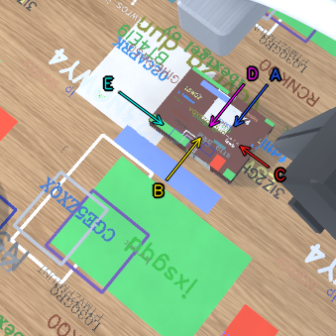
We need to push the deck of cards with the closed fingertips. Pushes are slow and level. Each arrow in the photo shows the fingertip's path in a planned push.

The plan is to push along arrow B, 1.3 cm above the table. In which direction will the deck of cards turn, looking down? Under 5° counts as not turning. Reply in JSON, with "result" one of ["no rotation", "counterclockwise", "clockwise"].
{"result": "no rotation"}
